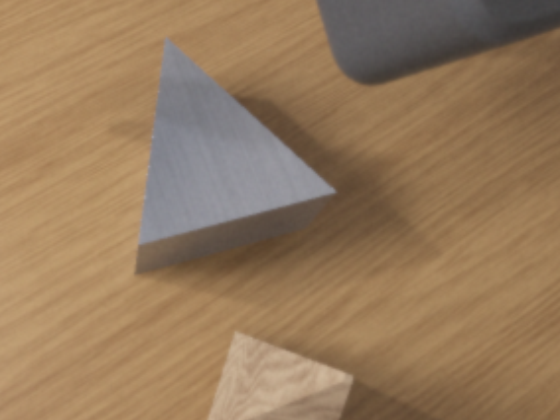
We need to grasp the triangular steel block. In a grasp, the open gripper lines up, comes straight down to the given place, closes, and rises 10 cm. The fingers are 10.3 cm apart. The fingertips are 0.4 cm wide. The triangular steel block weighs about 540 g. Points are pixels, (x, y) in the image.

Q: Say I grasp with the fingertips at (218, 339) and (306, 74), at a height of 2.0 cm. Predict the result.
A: It slips out of the fingers as they lift.
